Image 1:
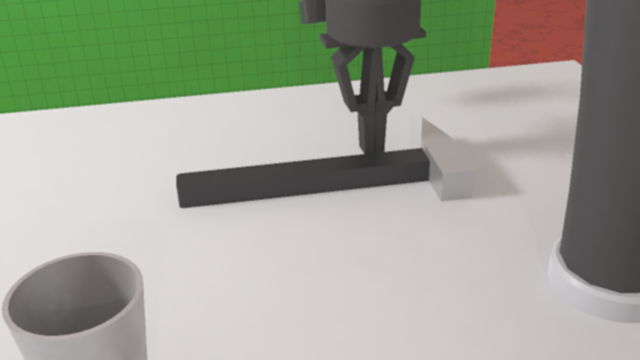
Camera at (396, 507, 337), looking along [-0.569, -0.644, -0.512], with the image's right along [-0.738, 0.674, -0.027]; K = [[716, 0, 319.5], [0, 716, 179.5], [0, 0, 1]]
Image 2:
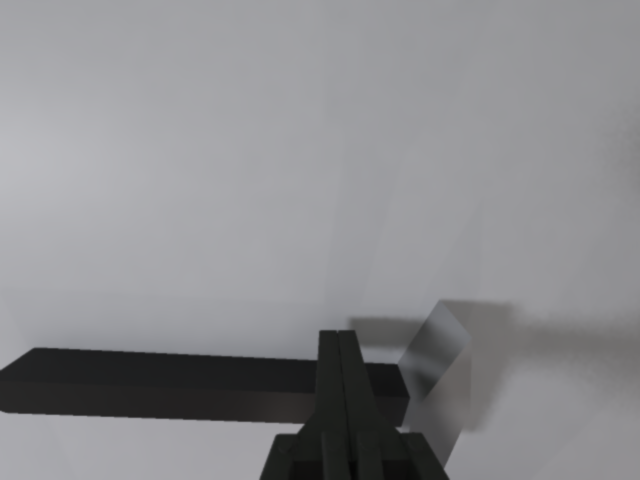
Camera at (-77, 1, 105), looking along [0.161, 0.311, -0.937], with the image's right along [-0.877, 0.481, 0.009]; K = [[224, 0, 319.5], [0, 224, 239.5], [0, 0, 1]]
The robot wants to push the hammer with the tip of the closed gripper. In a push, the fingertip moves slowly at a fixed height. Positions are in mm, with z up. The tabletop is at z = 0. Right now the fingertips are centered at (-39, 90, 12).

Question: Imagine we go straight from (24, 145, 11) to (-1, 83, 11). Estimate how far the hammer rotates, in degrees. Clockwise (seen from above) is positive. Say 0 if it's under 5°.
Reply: 29
